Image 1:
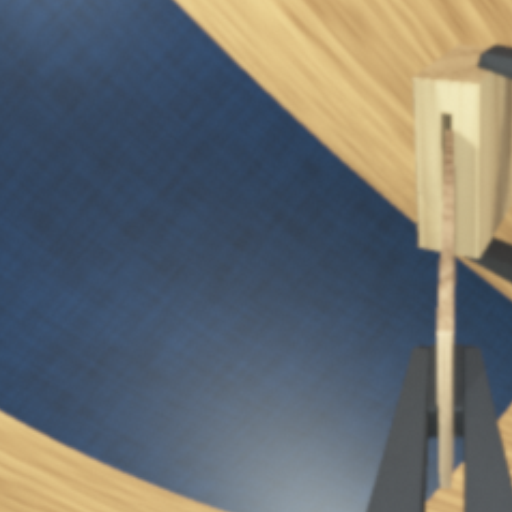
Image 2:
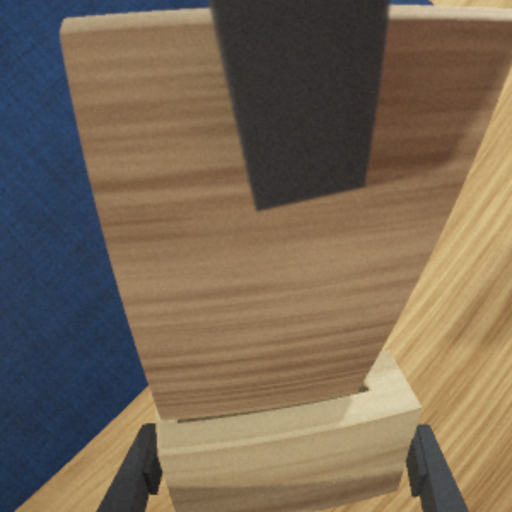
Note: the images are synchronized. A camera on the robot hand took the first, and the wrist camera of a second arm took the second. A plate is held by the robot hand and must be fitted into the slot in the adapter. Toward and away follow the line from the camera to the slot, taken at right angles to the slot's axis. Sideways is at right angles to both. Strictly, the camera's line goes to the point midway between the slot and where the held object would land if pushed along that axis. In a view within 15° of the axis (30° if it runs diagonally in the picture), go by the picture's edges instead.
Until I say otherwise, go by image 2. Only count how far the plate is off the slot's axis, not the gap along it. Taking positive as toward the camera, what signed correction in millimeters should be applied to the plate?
-3 mm

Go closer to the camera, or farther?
Farther.

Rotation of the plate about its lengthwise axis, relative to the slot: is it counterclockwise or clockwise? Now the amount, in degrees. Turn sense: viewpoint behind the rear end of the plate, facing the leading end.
Clockwise, 0.3°

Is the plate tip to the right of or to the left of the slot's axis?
Left

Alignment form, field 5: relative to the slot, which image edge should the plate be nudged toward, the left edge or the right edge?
Right edge

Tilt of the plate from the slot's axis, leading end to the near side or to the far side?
Far side

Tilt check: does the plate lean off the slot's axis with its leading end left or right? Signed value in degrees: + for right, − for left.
-4.4

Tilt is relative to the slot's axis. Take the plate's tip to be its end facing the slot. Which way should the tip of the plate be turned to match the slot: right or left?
Right

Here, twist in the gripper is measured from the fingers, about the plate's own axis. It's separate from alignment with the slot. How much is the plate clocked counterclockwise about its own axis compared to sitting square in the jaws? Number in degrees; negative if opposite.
-0.3

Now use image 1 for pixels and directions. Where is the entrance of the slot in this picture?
(446, 181)

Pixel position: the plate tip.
(450, 196)

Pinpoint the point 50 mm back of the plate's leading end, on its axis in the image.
(448, 286)

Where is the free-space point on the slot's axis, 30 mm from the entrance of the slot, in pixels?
(407, 226)

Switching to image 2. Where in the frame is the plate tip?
(260, 404)

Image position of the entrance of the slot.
(274, 403)

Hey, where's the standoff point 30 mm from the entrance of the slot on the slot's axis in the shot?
(272, 309)

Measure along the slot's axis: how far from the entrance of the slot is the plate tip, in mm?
3 mm

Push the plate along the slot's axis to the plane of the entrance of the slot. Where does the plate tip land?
(260, 412)

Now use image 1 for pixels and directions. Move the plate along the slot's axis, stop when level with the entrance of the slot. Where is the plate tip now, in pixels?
(453, 192)
